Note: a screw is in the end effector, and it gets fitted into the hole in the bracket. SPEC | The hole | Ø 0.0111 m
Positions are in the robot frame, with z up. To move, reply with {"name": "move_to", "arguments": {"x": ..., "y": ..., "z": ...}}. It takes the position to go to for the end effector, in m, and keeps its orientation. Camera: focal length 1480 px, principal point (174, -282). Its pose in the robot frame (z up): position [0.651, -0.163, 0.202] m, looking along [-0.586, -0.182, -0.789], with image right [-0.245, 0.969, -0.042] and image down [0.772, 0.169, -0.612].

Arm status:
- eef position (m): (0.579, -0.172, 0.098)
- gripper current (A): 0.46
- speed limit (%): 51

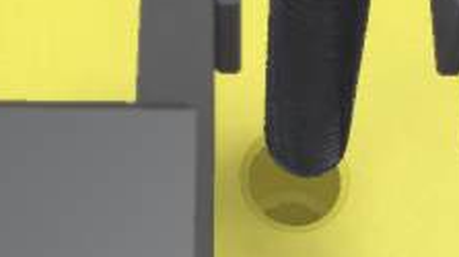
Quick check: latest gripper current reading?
0.46 A

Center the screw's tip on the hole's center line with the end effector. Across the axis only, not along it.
{"name": "move_to", "arguments": {"x": 0.581, "y": -0.173, "z": 0.098}}

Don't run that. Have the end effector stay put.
{"name": "move_to", "arguments": {"x": 0.579, "y": -0.172, "z": 0.098}}
